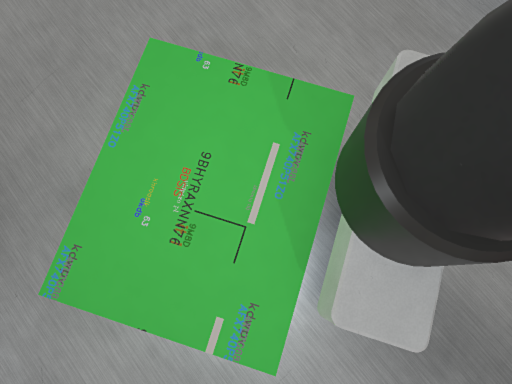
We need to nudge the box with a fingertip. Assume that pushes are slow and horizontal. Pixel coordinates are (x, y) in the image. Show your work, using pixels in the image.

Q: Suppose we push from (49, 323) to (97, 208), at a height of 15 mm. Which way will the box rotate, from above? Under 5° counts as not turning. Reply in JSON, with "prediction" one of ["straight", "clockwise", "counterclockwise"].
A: Center of mass: (209, 195)
Looking along the push, its line passes 67 mm left of the center of mass.
Pushing on the left turns it clockwise.
Answer: {"prediction": "clockwise"}
